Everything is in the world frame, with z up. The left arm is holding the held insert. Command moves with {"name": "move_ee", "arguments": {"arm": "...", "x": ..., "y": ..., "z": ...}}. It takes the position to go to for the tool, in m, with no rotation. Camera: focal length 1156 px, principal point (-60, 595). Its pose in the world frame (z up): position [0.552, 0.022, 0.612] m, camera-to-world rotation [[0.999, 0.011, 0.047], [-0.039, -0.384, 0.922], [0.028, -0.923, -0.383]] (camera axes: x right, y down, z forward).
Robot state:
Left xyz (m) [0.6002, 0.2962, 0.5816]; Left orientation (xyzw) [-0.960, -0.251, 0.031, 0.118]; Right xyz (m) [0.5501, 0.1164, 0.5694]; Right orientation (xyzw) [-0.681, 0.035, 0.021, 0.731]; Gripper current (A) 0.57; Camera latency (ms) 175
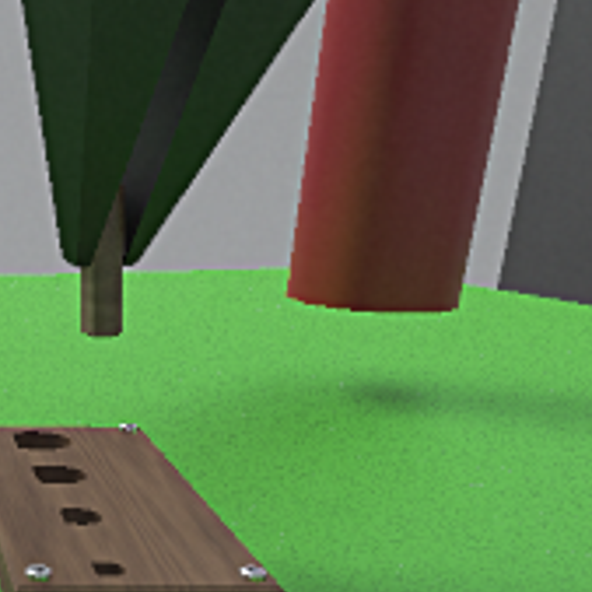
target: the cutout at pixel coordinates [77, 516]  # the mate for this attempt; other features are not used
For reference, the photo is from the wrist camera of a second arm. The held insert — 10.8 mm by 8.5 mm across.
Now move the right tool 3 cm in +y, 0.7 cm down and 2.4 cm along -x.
{"name": "move_ee", "arguments": {"arm": "right", "x": 0.5261, "y": 0.1464, "z": 0.5624}}
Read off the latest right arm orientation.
[-0.681, 0.035, 0.021, 0.731]
